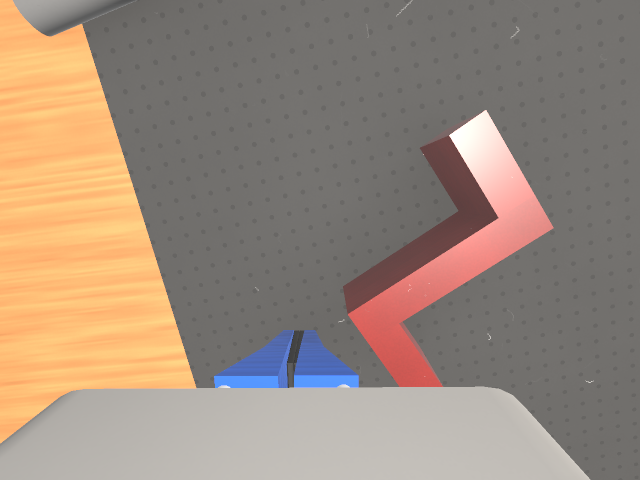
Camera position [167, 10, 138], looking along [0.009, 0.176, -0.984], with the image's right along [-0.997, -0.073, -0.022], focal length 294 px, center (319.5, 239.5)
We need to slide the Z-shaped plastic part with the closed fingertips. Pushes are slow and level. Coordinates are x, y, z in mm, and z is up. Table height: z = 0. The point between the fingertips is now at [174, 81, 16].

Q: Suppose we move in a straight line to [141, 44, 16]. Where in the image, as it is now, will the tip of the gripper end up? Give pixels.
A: [382, 273]

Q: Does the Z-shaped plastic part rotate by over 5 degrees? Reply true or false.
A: true

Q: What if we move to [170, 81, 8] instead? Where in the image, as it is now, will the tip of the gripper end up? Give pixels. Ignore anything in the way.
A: [308, 336]

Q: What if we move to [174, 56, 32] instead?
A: [300, 308]

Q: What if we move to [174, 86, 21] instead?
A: [298, 361]

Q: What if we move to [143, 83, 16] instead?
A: [367, 355]
